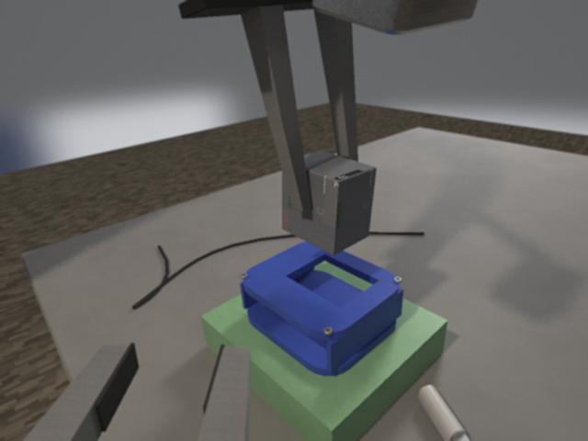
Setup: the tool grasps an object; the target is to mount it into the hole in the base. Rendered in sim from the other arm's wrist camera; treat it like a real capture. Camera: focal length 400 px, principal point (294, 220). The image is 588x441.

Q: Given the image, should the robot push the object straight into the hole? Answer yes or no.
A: No. Swing the object's top 4° to the left, pivoting on its leading end. Move the object 3.7 mm to the right and 3.7 mm toward the viewer. Then slide it straight in.
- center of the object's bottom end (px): (324, 233)
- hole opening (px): (331, 278)
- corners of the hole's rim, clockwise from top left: (285, 275), (324, 254), (379, 280), (340, 307)
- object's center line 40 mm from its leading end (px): (328, 173)
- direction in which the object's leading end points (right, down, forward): [-0.02, 0.89, 0.45]
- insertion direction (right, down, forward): [0.06, 0.89, 0.44]
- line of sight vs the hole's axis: 55°
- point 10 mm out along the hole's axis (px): (331, 265)
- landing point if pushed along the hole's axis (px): (325, 274)
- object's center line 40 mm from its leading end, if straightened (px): (323, 173)
